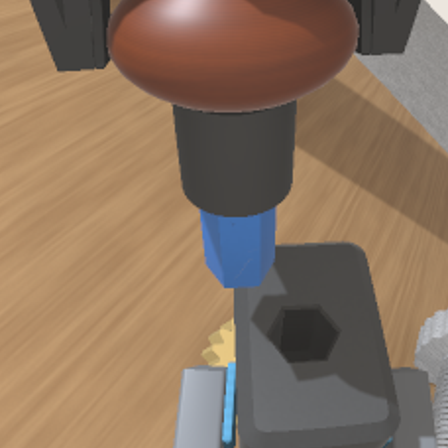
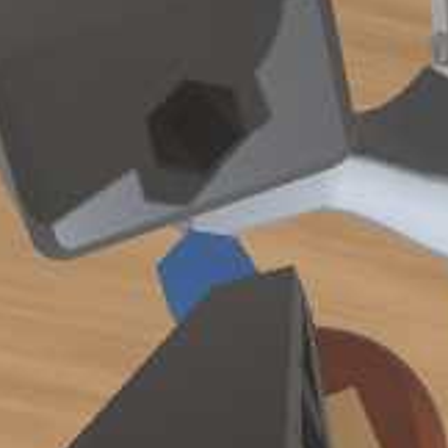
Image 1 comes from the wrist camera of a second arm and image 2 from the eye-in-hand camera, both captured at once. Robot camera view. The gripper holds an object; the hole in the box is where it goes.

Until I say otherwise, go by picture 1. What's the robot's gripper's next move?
Swing the object's rear end 3° nearer to the camera, pivoting on its tip. Shift the object 0.98 cm to the right and 0.40 cm nearer to the camera. Then guide it straight in.

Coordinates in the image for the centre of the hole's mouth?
[304, 333]

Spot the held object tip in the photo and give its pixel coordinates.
[240, 264]

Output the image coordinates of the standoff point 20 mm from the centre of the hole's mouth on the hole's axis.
[317, 255]

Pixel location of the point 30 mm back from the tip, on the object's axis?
[233, 73]

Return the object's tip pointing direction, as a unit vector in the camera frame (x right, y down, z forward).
[0.00, 0.82, 0.58]

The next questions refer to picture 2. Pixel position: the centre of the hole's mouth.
[197, 128]

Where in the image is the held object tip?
[201, 270]

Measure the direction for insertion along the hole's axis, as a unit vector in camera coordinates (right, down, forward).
[-0.34, -0.26, 0.90]

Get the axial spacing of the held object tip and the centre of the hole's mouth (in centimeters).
1.13 cm

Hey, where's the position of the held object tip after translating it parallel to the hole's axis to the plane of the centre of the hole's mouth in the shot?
[168, 225]

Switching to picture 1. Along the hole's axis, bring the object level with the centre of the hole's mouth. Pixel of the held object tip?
[241, 305]
